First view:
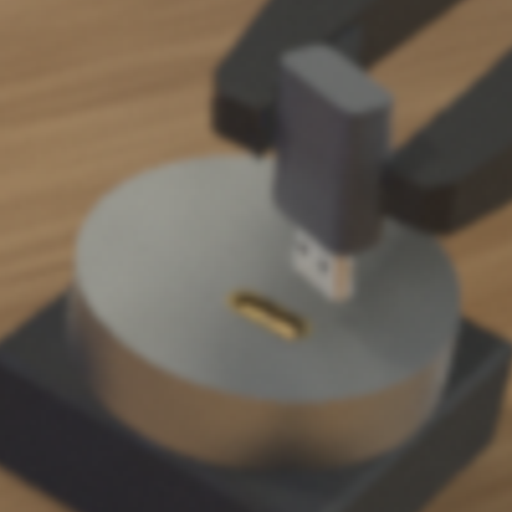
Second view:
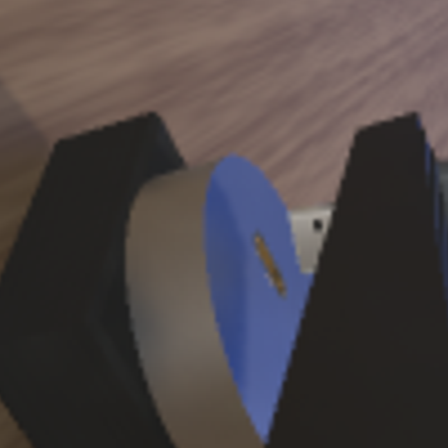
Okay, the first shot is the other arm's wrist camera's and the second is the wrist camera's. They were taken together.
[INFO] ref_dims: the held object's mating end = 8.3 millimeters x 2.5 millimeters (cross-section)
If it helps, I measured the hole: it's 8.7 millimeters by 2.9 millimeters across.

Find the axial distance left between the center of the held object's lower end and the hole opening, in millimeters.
5 mm
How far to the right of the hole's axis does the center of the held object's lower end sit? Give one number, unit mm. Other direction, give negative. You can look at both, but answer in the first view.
+5
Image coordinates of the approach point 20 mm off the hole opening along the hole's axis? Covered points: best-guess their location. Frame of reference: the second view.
[421, 223]
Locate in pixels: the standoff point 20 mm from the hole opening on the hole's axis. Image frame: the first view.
[297, 163]
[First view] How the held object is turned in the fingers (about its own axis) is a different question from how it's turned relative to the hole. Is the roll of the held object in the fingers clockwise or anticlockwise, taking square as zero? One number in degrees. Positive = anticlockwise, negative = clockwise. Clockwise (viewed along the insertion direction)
-23.5
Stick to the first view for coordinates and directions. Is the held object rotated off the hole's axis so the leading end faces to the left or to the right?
Right
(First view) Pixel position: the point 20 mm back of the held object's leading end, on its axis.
[334, 115]
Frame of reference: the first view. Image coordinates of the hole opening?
[268, 314]
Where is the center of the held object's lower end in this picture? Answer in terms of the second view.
[296, 241]
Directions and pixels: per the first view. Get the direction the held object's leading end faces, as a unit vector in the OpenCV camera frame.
[0.01, 0.82, 0.57]
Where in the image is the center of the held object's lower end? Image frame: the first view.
[321, 280]
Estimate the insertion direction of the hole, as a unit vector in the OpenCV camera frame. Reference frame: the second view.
[-0.95, 0.29, 0.12]
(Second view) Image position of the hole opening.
[270, 265]
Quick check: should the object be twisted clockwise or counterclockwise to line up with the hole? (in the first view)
counterclockwise
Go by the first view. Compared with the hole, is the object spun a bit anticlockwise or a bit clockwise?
clockwise
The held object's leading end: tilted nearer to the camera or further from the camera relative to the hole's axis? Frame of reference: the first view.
Nearer
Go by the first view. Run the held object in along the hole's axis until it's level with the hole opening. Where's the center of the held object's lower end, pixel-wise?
[313, 320]
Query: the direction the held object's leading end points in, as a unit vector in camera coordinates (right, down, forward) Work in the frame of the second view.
[-0.98, 0.18, 0.08]
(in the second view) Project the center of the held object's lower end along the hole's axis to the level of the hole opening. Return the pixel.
[255, 253]
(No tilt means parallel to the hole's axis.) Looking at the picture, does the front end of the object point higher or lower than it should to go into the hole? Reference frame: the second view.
higher
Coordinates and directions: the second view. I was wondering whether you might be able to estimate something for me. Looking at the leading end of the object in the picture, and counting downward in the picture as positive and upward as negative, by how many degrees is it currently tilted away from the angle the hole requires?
-6.7°
